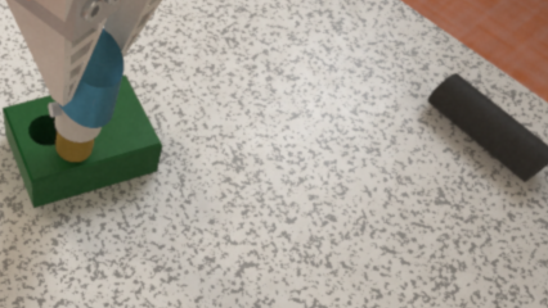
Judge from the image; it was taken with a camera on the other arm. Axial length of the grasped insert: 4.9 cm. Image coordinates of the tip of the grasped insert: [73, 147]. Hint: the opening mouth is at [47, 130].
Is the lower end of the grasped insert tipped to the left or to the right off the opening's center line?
left

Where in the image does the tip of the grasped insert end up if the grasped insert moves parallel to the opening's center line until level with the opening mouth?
[73, 148]

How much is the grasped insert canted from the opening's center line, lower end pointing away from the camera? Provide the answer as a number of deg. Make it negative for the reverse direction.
0

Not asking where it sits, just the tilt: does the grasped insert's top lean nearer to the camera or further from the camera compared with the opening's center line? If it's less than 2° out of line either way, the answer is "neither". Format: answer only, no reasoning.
neither

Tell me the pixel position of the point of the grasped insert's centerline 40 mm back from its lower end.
[87, 72]

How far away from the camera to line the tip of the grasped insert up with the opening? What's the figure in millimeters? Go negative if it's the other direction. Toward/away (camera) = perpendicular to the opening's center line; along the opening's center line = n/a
8.7

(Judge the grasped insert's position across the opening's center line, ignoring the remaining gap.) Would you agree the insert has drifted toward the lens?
Yes

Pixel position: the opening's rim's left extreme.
[28, 130]

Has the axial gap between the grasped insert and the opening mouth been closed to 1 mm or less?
yes

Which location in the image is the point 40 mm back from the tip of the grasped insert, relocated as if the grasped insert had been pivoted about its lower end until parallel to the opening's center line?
[75, 72]

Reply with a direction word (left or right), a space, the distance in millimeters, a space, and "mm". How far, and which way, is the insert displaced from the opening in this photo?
right 9.6 mm

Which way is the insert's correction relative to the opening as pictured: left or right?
Left

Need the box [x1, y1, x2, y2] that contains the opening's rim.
[28, 114, 66, 145]

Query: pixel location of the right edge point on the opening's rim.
[66, 129]
